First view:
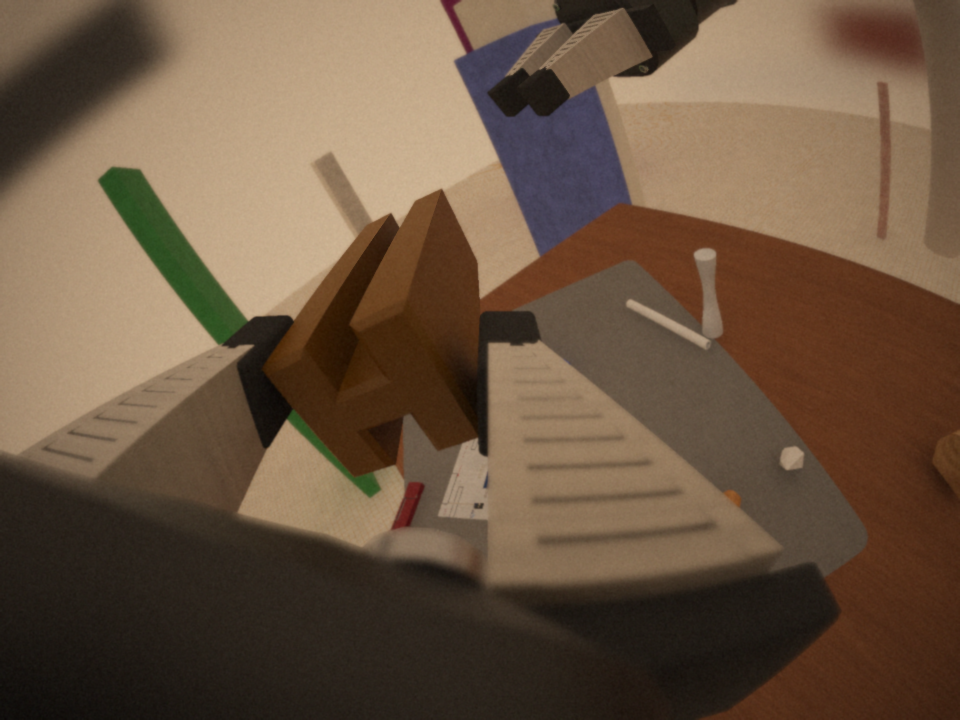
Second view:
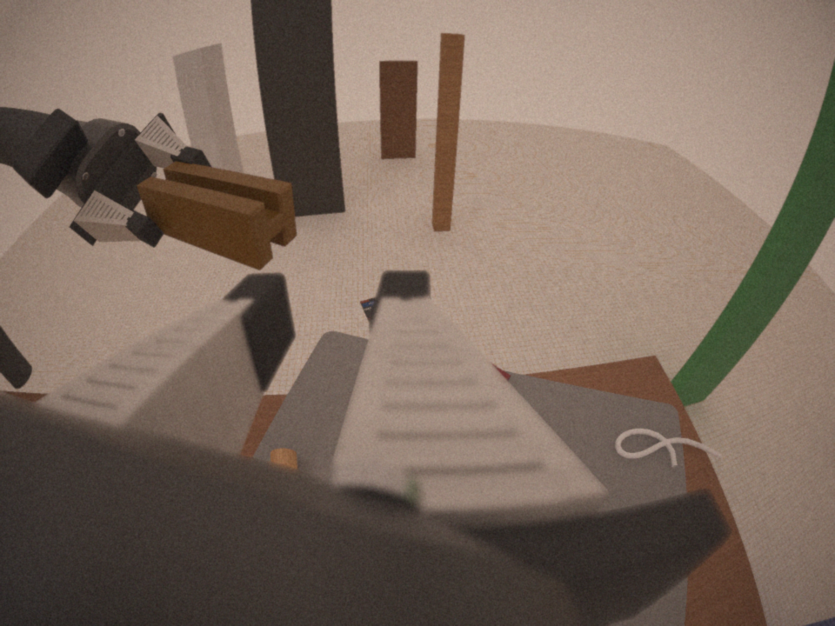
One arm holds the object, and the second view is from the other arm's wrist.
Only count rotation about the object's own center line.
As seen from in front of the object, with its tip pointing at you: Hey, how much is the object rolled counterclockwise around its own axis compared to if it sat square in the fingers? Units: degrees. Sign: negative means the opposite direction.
-23.4
